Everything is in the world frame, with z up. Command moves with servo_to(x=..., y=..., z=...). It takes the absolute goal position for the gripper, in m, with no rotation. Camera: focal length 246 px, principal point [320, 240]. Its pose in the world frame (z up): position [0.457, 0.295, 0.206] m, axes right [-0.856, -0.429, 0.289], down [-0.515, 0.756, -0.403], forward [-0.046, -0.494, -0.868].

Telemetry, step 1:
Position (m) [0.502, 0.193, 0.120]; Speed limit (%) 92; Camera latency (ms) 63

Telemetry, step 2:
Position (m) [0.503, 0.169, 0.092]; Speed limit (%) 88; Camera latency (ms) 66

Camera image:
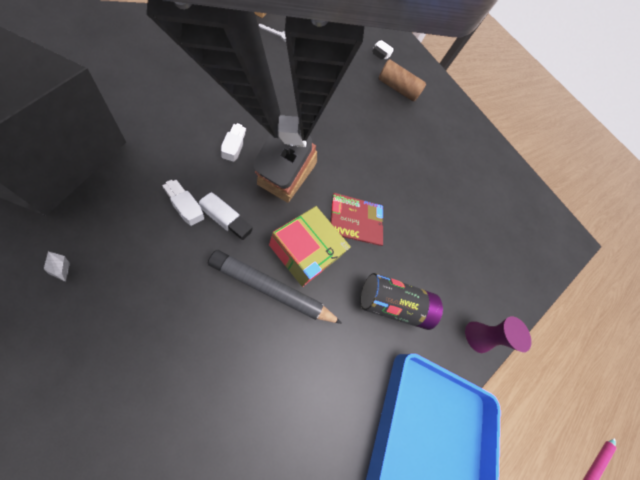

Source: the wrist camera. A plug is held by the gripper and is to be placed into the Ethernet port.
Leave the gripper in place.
servo_to(x=0.503, y=0.169, z=0.092)

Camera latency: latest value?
66 ms

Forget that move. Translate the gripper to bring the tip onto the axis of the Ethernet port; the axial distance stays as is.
servo_to(x=0.506, y=0.179, z=0.086)
